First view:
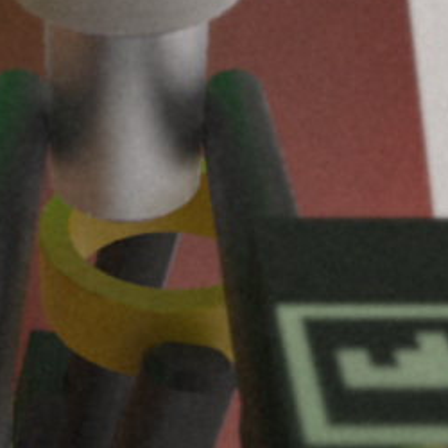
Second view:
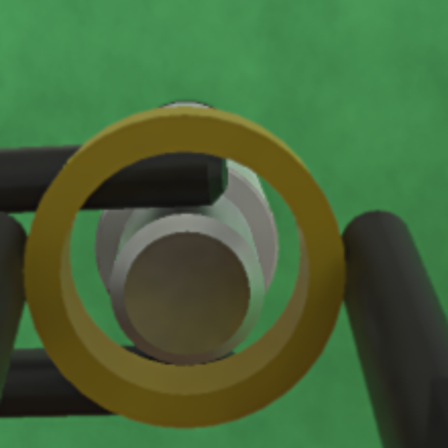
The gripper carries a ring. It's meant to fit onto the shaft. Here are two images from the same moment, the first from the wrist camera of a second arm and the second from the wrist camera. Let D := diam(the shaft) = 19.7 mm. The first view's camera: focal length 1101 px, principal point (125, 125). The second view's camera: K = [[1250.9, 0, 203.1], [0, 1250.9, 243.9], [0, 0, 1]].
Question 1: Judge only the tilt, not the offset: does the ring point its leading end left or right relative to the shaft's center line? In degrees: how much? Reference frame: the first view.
0°
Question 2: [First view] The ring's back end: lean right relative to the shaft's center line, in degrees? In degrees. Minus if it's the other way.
0
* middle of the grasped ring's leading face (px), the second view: (185, 254)
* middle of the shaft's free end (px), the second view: (187, 293)
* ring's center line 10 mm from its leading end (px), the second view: (184, 272)
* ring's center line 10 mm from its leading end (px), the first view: (168, 282)
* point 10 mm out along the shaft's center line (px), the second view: (187, 313)
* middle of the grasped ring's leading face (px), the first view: (170, 224)
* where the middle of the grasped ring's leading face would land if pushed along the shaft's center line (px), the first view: (171, 187)
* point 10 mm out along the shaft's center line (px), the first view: (124, 248)
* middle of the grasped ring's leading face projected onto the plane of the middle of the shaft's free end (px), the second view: (184, 245)
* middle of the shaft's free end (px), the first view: (124, 187)
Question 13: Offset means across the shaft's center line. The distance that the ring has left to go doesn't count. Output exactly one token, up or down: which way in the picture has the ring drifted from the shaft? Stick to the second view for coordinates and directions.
up
